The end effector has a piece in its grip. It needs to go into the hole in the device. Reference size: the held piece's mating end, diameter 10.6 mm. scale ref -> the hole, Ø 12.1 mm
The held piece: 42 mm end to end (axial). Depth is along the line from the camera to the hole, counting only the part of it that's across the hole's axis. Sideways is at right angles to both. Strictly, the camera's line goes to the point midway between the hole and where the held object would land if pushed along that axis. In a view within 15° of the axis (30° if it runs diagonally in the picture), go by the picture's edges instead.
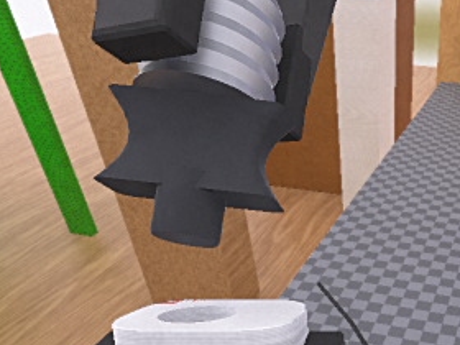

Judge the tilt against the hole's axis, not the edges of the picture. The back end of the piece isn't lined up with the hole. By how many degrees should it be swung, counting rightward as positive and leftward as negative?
-13°

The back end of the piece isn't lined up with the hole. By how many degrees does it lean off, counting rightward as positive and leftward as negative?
+13°

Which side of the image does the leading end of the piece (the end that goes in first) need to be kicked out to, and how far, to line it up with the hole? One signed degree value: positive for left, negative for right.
-13°

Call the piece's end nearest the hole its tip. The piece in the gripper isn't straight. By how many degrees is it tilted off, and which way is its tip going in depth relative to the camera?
15°, tip toward the camera

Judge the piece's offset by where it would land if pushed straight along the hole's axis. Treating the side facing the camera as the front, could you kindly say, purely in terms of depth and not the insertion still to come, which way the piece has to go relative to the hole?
Toward the front

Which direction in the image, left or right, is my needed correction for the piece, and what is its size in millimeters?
Right, 0.8 mm
